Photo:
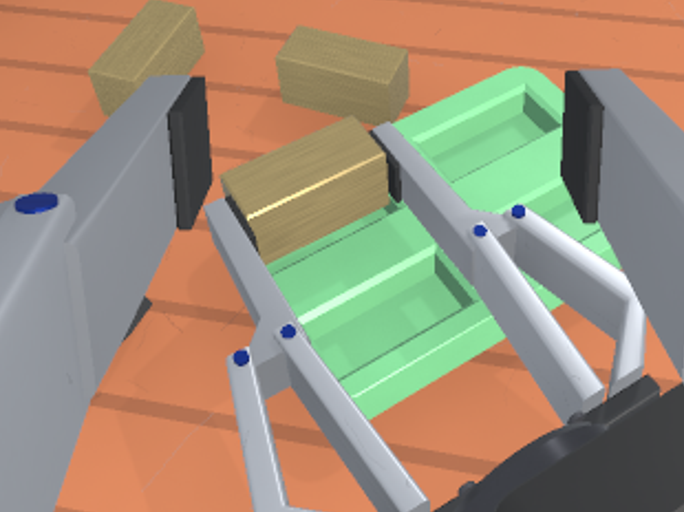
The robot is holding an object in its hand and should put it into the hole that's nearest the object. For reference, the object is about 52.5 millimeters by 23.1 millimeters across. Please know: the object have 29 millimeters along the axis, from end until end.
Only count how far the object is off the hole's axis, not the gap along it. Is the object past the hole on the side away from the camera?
No
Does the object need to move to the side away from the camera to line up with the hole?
Yes
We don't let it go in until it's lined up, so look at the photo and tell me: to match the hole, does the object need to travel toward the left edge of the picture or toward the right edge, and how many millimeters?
Toward the right edge, 3 mm
